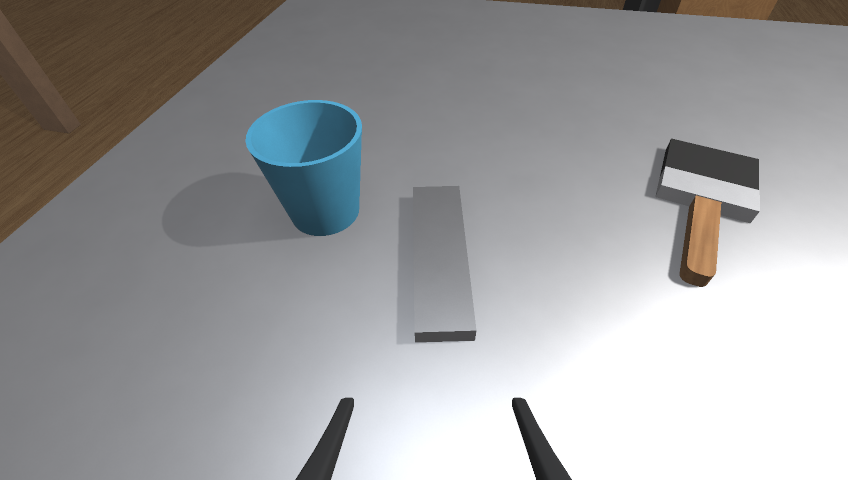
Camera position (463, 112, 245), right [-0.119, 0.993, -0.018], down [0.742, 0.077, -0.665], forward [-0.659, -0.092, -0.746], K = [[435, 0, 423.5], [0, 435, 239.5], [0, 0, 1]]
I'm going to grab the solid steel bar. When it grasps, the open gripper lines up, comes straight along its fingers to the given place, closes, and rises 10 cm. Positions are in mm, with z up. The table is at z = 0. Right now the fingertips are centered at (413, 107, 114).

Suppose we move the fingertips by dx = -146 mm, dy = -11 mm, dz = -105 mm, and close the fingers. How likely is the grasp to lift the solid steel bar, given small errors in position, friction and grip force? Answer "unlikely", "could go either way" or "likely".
likely
